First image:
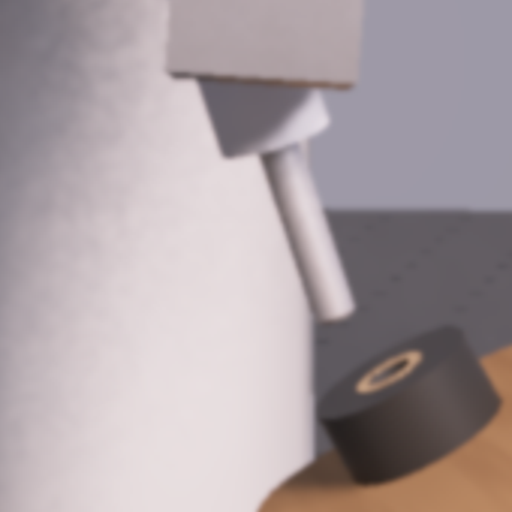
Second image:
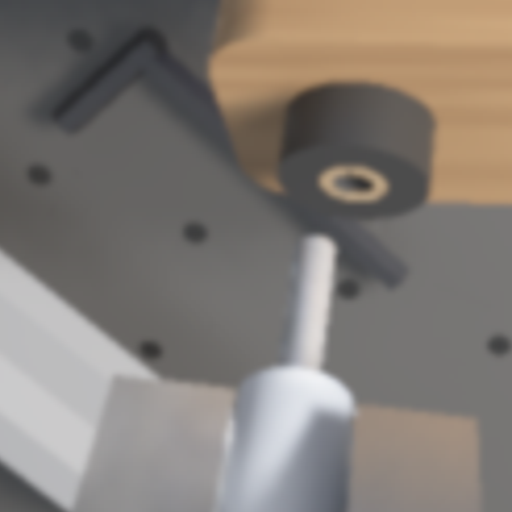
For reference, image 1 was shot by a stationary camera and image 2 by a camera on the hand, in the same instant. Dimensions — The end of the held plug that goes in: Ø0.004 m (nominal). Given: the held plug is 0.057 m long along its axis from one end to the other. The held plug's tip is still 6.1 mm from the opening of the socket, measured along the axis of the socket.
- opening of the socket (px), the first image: [389, 372]
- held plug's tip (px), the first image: [335, 318]
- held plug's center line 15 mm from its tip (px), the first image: [285, 168]
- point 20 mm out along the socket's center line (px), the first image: [283, 187]
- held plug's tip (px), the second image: [315, 243]
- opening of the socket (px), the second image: [353, 183]
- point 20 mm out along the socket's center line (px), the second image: [332, 369]
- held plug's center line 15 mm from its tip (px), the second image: [298, 371]
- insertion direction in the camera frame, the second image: [0.09, -0.85, 0.52]
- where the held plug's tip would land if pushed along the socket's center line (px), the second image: [321, 189]
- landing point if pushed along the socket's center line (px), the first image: [367, 374]
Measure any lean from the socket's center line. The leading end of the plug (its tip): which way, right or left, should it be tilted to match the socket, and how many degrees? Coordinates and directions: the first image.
Right, 11°
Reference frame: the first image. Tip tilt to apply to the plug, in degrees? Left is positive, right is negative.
-11°
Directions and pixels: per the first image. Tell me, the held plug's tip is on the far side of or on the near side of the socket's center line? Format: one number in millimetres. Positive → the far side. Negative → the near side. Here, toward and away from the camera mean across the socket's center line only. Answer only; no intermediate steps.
3
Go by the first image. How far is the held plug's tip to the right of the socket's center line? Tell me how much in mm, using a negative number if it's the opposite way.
-2
